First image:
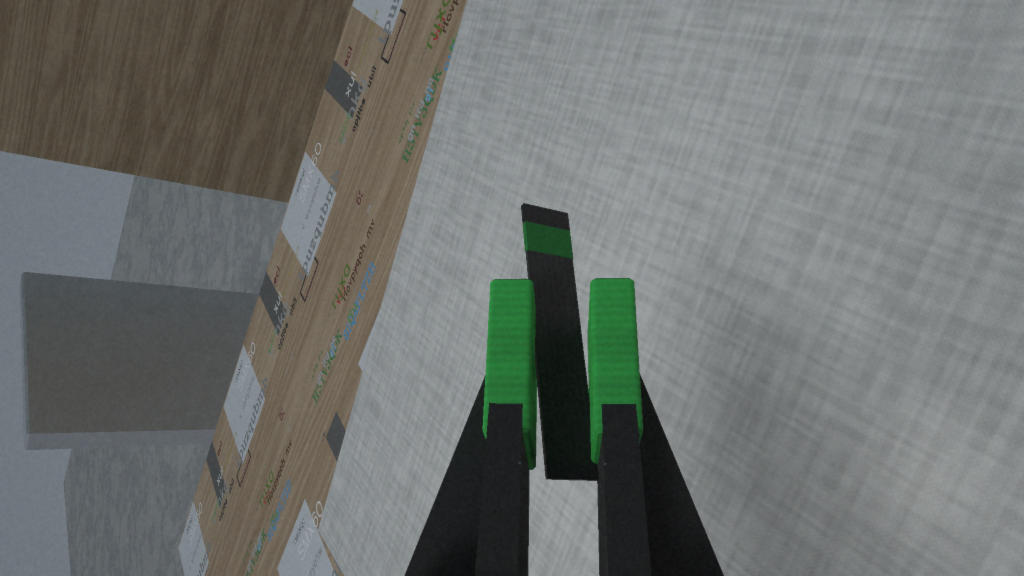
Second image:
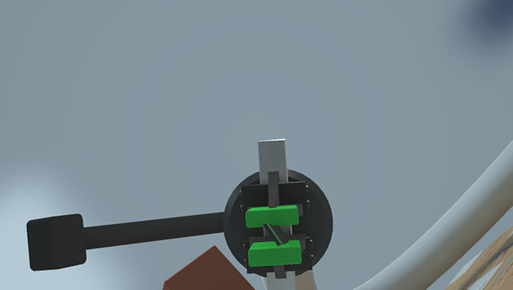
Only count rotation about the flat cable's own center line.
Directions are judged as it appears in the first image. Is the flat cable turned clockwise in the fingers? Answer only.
Yes

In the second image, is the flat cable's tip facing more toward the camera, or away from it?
Toward

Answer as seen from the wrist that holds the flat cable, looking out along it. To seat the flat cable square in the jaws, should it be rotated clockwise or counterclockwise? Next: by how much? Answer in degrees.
Counterclockwise, 32 deg

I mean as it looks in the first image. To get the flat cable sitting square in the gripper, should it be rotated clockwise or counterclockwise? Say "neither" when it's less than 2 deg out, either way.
Counterclockwise

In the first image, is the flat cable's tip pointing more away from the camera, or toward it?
Away

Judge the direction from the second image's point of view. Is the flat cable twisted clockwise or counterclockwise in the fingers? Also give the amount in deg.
Counterclockwise, 32 deg
